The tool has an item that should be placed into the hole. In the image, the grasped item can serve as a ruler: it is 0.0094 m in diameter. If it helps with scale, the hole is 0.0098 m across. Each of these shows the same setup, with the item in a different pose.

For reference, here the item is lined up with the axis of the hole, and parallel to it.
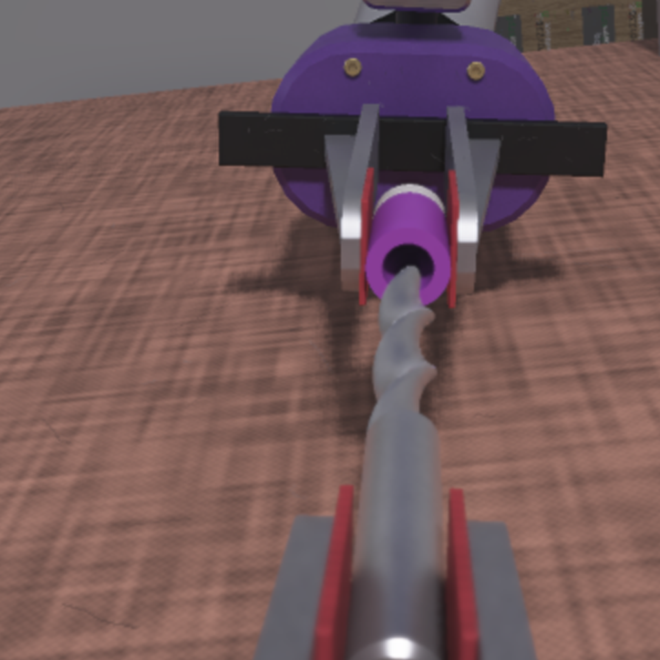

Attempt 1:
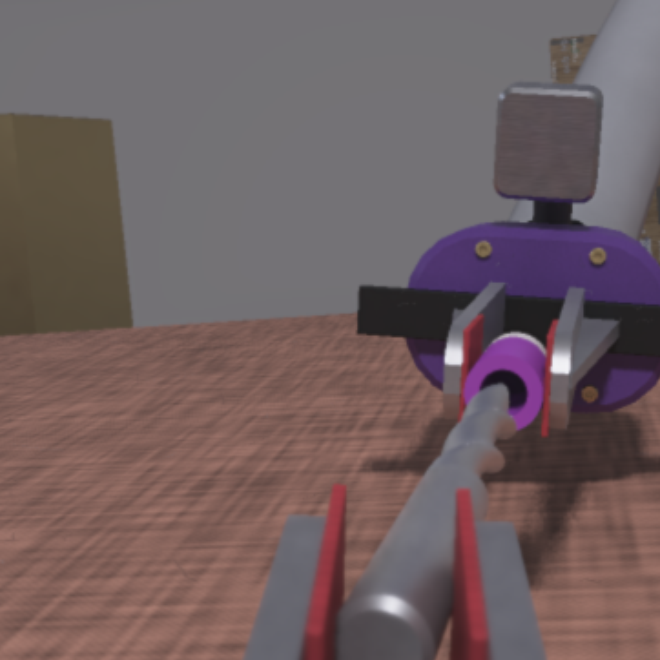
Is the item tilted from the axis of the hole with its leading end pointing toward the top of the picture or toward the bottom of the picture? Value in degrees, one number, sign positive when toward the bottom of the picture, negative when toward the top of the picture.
0
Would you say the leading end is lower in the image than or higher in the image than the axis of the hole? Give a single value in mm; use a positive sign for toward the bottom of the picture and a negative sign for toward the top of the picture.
-2

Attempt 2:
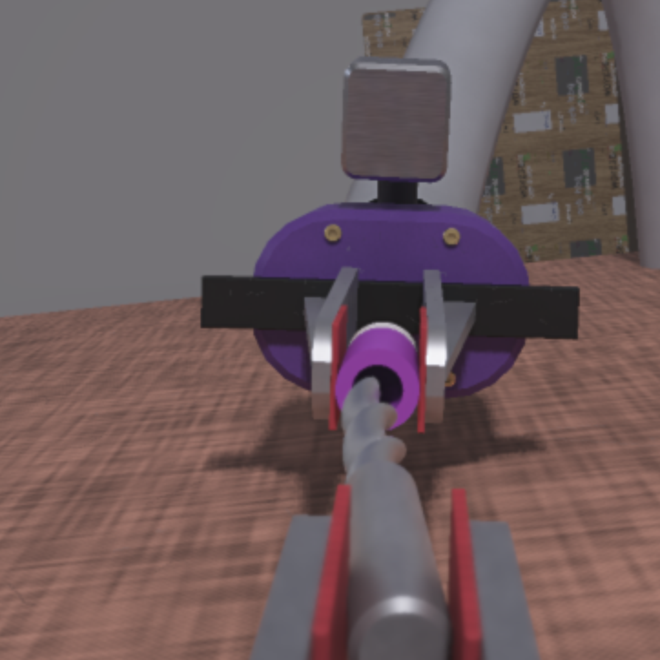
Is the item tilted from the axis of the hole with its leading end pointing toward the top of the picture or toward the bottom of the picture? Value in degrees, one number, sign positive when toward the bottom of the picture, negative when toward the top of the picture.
1
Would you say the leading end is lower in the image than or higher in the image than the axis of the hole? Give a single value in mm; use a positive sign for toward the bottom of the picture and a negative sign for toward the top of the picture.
0

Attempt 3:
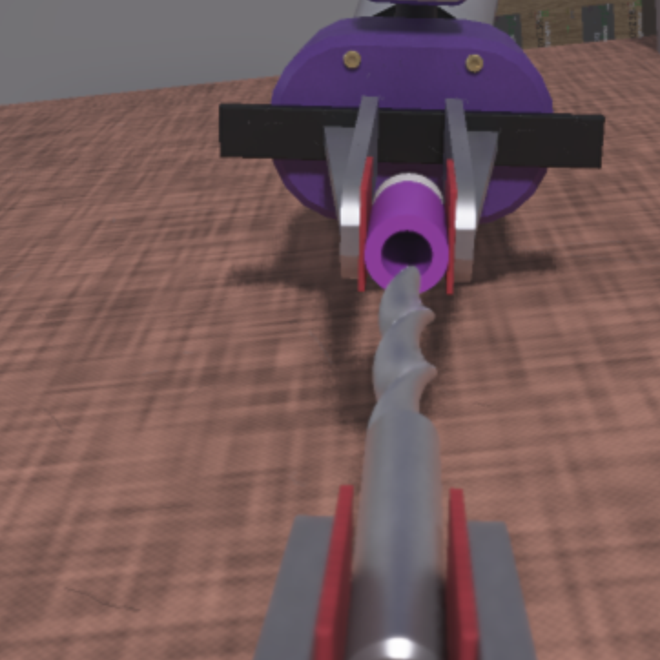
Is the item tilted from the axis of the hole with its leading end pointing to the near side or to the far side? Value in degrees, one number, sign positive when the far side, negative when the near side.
0
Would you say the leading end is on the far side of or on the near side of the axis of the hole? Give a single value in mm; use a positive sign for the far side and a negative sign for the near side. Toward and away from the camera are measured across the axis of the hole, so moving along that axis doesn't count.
2

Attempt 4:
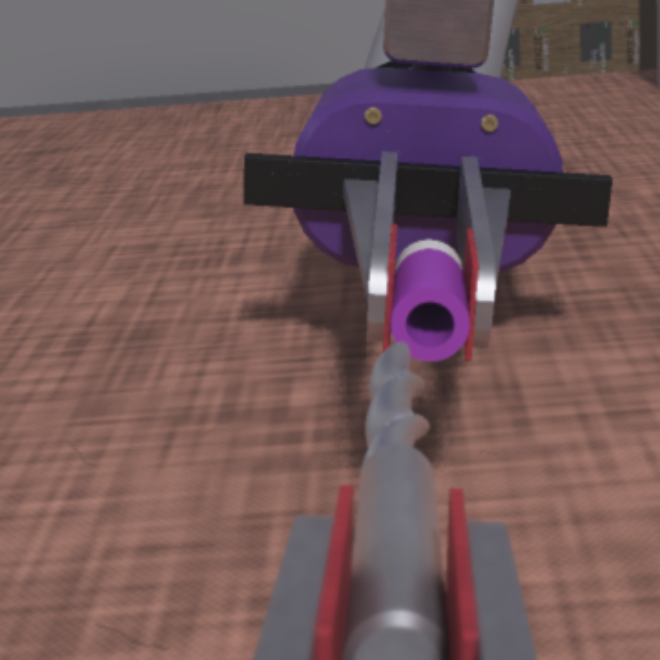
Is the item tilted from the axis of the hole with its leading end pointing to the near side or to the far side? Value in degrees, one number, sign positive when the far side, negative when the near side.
9
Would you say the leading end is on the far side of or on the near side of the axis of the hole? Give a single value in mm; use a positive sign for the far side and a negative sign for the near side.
-2

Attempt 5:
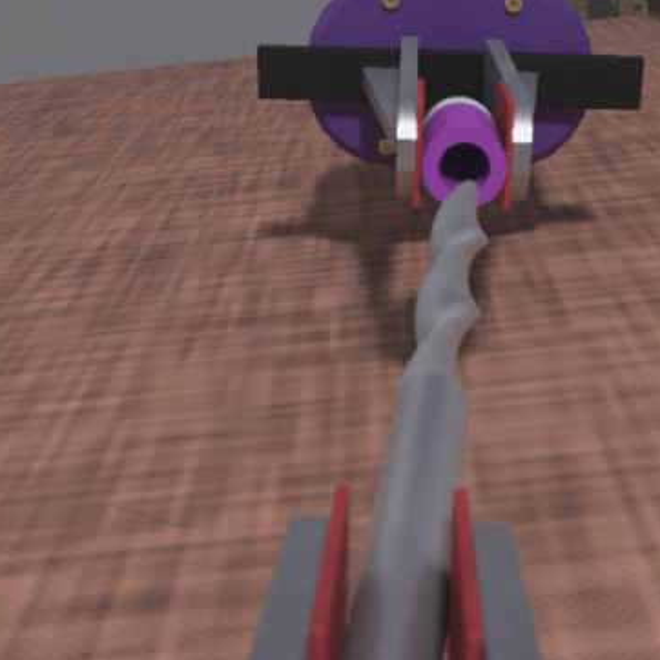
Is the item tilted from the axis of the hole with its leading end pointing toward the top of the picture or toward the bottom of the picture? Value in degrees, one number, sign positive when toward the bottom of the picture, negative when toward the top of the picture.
-10
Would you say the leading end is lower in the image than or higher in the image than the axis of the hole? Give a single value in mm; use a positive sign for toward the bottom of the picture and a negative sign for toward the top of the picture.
1
